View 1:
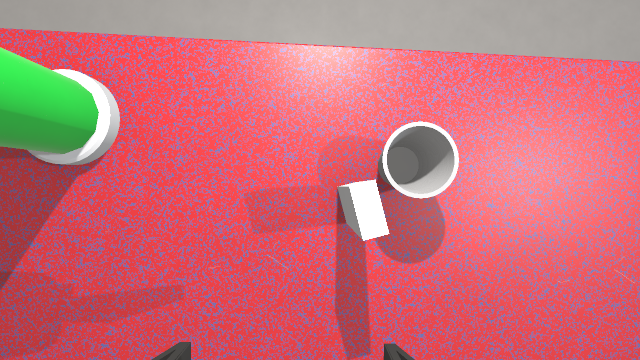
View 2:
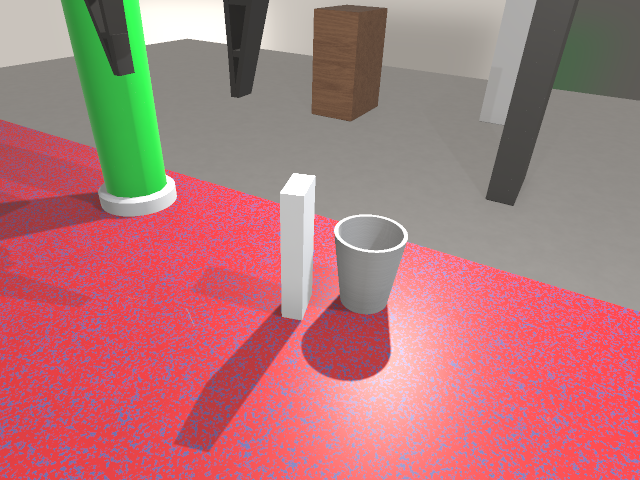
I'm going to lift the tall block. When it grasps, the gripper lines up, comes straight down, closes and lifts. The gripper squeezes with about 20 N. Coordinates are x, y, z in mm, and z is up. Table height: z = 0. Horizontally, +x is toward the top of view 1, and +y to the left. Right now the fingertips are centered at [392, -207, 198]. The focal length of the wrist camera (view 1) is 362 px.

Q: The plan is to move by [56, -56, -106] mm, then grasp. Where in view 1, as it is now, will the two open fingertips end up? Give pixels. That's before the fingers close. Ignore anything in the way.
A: [314, 212] and [429, 214]

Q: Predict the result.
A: It's held firmly, and lifts cleanly.

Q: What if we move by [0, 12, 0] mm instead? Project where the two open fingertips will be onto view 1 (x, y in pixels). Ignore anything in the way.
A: [164, 355] and [357, 356]

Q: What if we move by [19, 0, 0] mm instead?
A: [191, 312] and [383, 313]
